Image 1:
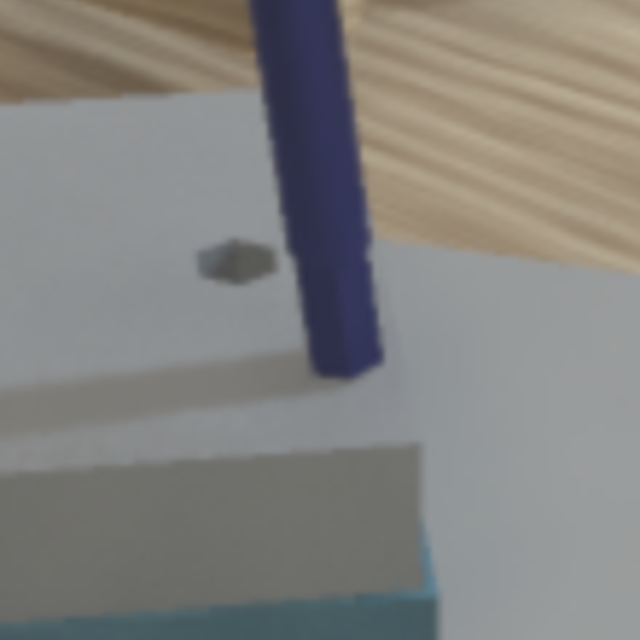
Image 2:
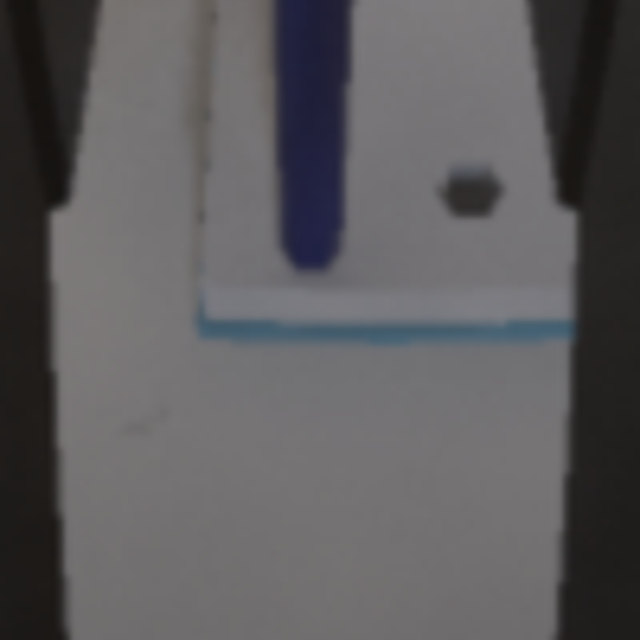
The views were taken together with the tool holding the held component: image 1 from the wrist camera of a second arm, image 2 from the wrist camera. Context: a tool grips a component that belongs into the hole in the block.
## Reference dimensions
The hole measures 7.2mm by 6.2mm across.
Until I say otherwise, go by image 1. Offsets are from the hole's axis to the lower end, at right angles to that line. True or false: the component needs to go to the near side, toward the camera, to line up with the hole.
False
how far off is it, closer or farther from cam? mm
closer, 15.5 mm
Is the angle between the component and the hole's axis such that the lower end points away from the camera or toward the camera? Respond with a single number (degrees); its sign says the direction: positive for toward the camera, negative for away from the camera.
0
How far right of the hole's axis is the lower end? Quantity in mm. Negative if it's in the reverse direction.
+8.0
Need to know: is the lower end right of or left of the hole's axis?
Right
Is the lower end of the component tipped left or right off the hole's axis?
Right
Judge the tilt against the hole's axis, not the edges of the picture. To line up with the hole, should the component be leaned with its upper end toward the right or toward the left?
Its upper end should be leaned toward the right.
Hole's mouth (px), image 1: (237, 262)
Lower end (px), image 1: (346, 361)
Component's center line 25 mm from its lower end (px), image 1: (301, 56)
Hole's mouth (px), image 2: (470, 190)
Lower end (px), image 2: (311, 250)
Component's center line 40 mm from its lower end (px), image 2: (312, 63)
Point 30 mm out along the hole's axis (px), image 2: (496, 77)
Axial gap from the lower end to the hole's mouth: 0.4 mm
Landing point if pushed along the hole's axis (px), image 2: (311, 251)
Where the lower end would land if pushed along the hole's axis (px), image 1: (346, 365)
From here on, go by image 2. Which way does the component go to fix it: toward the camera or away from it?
Away from the camera, 8.7 mm.
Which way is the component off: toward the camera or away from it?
Toward the camera, 8.7 mm.
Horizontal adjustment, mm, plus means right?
15.1 mm
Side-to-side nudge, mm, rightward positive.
15.1 mm
